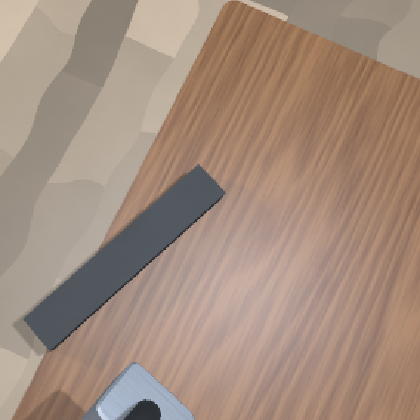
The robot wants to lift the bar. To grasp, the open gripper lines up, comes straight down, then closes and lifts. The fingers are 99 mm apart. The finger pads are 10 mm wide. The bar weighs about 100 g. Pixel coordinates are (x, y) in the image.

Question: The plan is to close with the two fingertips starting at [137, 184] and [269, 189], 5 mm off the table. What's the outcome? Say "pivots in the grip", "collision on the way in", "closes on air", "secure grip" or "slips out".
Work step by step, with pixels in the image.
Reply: Way in: clear.
The fingers overlap it by 19 mm from their tips.
They meet a corner or a slope.
That's too steep for friction to hold.
Answer: slips out
